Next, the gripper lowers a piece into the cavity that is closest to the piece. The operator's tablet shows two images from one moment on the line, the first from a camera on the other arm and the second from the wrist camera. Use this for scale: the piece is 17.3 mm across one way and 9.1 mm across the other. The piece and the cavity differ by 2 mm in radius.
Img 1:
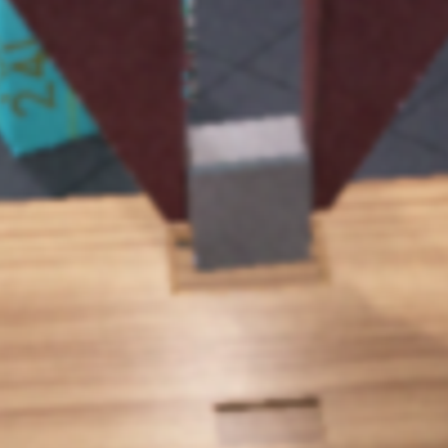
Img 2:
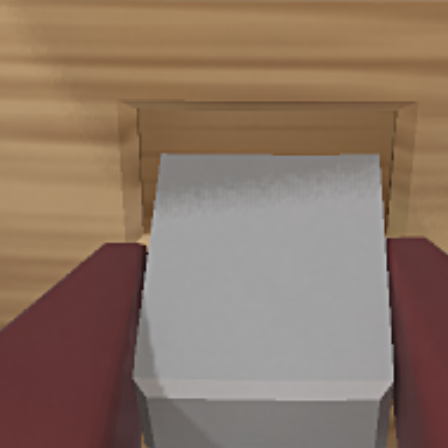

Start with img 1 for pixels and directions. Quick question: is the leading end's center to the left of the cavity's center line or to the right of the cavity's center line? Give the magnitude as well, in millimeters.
right, 0.3 mm
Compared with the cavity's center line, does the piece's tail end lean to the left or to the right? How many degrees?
left, 1°
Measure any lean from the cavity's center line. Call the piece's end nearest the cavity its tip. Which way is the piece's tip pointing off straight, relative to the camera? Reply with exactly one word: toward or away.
away
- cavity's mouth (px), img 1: [247, 257]
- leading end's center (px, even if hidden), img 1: [249, 249]
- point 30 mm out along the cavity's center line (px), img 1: [246, 90]
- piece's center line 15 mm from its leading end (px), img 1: [246, 181]
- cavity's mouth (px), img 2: [266, 182]
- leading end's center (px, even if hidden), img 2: [271, 186]
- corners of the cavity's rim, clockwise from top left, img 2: [136, 116], [398, 117], [387, 242], [142, 241]
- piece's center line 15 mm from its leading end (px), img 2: [266, 331]
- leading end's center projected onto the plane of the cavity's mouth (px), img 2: [270, 178]
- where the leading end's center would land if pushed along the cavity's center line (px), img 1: [249, 255]
